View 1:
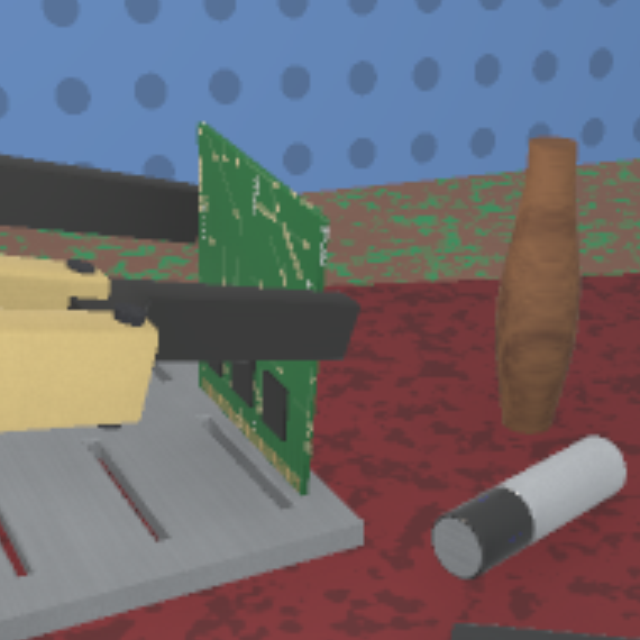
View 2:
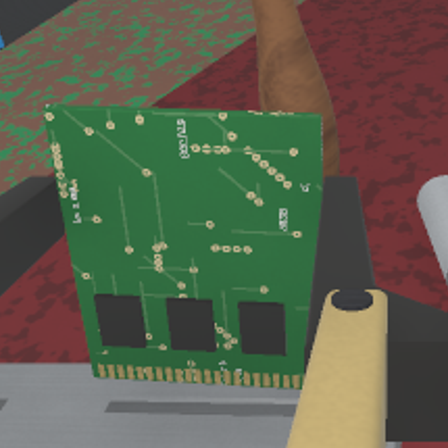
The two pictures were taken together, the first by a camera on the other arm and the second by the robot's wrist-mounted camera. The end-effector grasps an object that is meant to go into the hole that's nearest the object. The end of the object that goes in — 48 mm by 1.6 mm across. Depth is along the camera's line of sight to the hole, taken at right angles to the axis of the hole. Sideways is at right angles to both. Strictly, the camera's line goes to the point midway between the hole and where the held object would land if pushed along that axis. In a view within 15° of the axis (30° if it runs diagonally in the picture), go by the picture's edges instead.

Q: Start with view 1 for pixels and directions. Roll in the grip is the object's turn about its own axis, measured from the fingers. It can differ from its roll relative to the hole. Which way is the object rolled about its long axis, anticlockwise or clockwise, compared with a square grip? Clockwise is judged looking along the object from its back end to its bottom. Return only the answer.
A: Clockwise

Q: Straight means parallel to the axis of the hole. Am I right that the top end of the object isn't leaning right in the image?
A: No

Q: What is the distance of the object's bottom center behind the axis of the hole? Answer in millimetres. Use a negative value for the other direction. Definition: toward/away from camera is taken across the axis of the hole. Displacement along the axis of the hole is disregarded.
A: 1.9

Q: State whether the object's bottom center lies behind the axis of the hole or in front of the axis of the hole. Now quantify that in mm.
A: Behind, 1.9 mm

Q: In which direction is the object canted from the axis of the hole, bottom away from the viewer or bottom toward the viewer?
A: Away

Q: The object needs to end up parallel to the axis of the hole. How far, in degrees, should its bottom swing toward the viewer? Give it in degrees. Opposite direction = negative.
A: 8

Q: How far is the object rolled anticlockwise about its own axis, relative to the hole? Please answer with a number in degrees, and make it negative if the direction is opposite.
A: 6
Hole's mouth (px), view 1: (243, 458)
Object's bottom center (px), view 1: (250, 438)
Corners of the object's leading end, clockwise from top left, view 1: (199, 387), (205, 386), (306, 494), (300, 496)
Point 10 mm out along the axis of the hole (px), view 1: (240, 418)
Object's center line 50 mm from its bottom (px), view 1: (257, 229)
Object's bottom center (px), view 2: (209, 381)
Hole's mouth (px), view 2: (215, 406)
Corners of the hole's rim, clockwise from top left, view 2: (109, 398), (333, 402), (331, 414), (103, 409)
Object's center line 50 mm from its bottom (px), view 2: (187, 173)
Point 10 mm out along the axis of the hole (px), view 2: (203, 369)
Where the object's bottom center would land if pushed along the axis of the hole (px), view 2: (214, 396)
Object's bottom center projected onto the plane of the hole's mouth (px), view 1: (251, 454)
